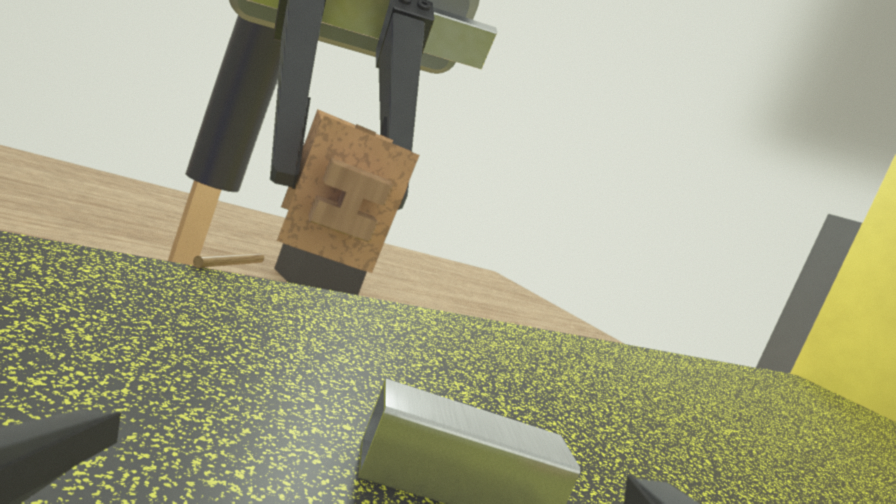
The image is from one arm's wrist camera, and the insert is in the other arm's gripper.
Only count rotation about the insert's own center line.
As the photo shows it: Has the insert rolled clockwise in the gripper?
Yes
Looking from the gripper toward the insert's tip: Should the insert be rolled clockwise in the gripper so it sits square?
Yes
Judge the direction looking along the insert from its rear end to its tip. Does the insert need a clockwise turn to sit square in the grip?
Yes
